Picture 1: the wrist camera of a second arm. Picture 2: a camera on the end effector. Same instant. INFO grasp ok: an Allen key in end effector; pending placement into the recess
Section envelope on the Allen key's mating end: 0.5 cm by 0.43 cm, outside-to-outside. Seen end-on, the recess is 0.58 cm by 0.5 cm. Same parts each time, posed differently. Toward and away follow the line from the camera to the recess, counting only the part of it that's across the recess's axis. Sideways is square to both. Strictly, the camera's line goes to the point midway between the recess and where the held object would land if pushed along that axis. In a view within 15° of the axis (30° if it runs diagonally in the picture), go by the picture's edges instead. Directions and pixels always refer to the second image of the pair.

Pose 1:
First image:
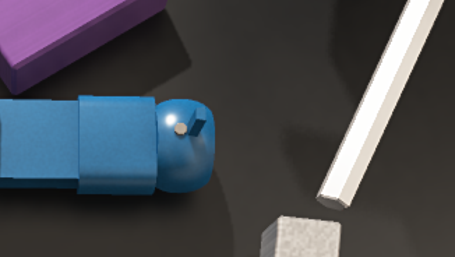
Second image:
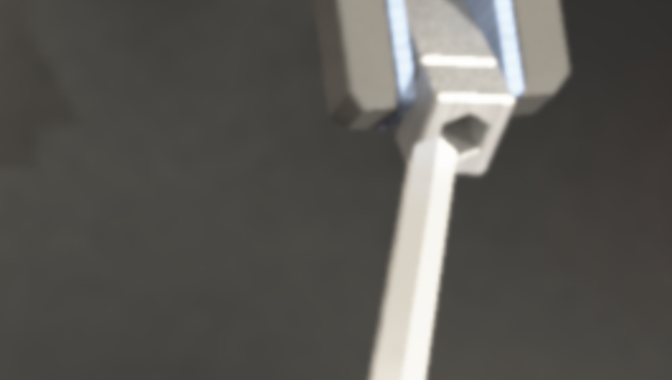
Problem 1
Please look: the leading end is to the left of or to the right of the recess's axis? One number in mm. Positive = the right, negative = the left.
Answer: -3.4

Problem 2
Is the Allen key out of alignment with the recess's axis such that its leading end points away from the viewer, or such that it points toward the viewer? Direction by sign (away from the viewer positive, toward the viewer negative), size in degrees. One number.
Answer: 13

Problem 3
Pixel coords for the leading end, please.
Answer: (432, 157)

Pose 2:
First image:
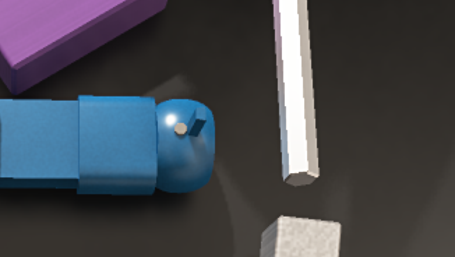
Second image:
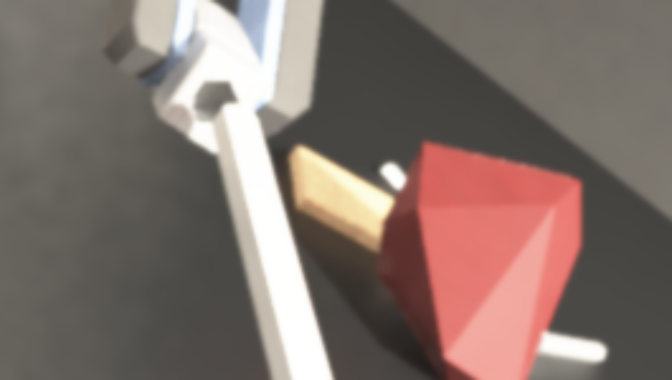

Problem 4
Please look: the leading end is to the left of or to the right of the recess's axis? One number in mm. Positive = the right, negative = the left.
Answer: 1.3

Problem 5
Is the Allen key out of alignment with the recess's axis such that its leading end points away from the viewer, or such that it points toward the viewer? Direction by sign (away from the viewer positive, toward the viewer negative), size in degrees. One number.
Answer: -9

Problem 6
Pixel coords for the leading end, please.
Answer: (233, 121)

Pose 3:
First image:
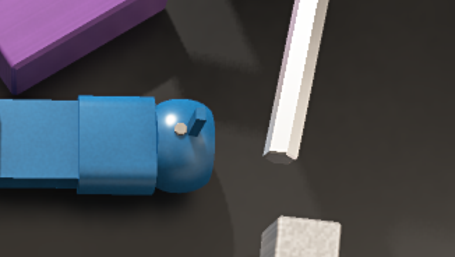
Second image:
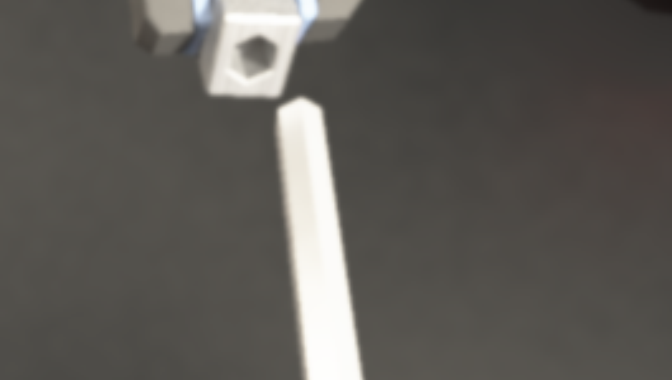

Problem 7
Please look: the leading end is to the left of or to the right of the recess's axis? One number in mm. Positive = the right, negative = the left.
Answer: 2.7

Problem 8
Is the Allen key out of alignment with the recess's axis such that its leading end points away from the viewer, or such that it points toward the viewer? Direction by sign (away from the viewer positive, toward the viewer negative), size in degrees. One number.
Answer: 3

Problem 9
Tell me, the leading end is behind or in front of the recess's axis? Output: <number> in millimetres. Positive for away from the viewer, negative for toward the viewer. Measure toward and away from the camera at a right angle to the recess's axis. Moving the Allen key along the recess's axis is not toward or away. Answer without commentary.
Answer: 2.6

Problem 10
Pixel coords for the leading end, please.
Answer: (297, 117)

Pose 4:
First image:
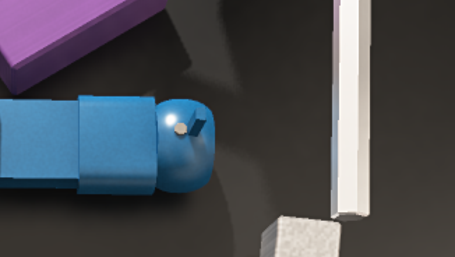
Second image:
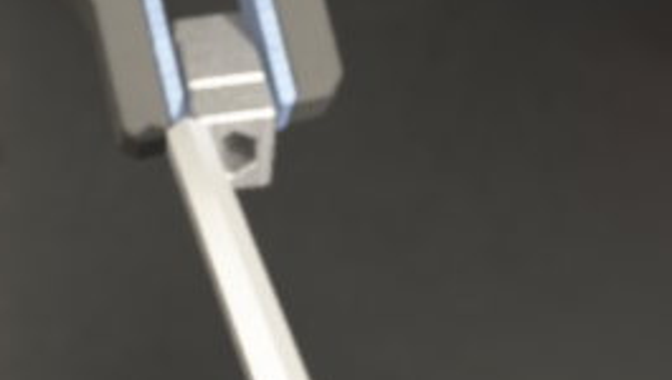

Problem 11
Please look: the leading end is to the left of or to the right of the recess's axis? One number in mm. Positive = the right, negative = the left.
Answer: -4.6

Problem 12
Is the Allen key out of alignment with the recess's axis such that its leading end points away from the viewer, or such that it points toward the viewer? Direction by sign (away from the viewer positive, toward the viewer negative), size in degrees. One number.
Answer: 0

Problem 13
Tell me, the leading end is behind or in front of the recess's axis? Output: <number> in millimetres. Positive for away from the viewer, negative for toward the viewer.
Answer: -5.0

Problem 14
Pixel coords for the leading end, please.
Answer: (185, 136)

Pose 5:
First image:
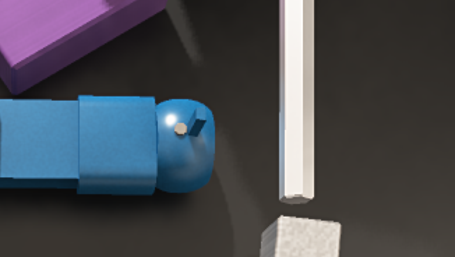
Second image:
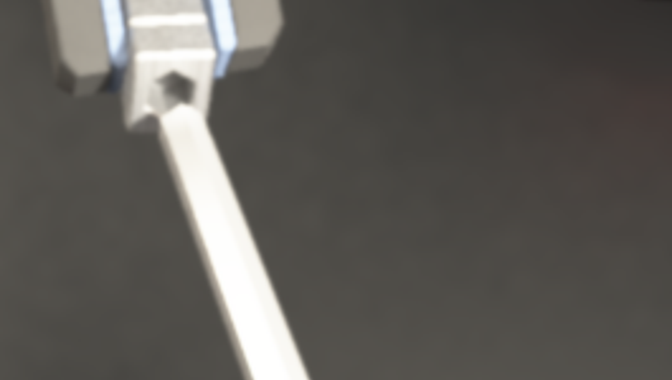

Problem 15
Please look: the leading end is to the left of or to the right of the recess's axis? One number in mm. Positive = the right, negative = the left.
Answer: 0.3

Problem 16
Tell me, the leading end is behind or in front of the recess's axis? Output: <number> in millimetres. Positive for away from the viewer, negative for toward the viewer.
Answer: 1.2

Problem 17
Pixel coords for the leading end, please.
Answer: (179, 124)

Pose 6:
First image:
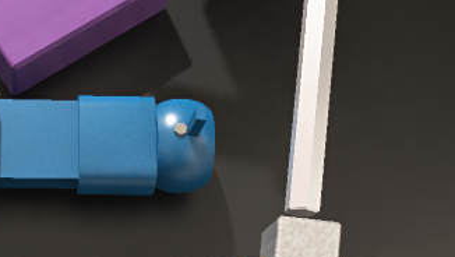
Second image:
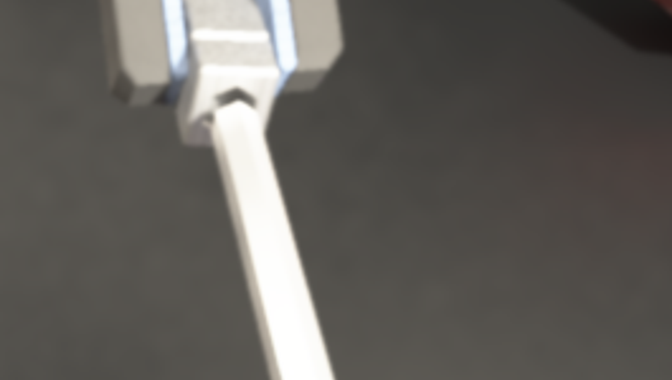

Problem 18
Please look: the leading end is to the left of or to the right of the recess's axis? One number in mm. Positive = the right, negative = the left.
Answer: 0.0

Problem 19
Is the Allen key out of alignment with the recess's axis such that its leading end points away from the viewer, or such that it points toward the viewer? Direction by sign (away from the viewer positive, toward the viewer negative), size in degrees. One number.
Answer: 0

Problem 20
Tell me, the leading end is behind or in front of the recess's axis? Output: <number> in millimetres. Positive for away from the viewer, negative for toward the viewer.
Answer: 0.0

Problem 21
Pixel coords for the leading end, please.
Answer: (233, 121)
